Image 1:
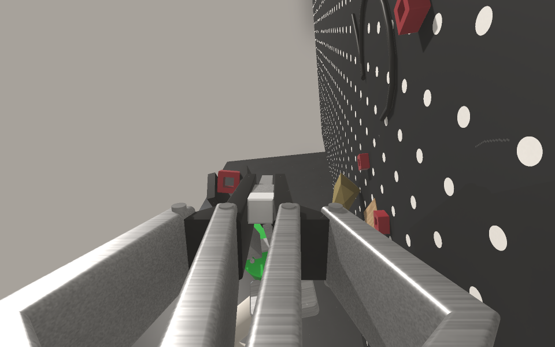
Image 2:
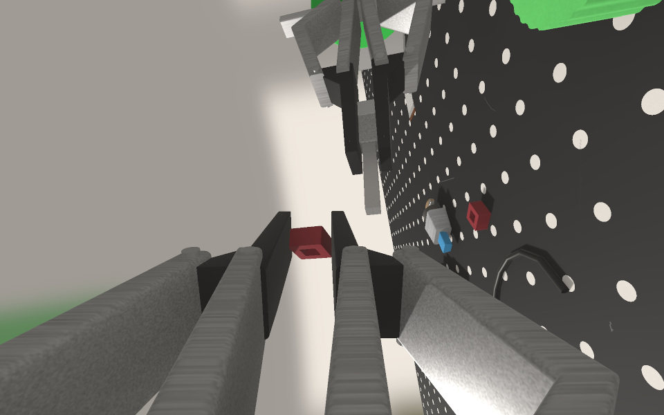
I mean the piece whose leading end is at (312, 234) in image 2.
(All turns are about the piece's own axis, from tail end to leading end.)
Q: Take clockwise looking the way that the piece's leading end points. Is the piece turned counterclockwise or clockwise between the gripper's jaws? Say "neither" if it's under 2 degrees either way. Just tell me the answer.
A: counterclockwise
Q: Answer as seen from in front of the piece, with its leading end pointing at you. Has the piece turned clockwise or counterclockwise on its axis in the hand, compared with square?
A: clockwise
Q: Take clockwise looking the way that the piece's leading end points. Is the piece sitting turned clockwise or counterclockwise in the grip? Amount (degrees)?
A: 18.8 degrees counterclockwise
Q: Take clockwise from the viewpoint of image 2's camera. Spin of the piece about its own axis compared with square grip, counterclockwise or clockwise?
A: counterclockwise
